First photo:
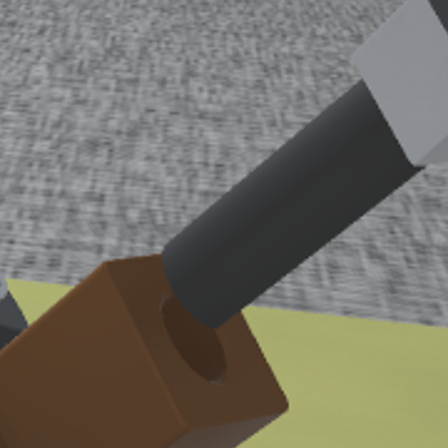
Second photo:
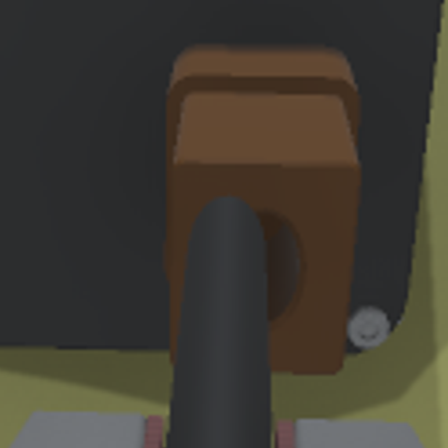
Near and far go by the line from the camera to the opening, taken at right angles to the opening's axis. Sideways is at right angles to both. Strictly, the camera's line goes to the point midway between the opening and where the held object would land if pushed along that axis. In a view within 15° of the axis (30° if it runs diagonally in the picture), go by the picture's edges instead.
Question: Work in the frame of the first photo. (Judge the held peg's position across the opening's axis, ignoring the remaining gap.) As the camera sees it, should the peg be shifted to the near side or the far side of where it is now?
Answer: the far side

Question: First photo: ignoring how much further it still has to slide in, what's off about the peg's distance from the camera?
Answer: it's too close

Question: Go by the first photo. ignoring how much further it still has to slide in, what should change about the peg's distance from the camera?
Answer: make it farther

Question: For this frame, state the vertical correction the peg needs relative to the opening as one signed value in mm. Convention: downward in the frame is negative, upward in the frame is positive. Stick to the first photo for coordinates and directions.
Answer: -5.1 mm

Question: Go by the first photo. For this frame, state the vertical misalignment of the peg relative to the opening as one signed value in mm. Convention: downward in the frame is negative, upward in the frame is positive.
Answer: +5.1 mm

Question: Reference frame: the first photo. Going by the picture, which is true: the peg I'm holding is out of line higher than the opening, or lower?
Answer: higher
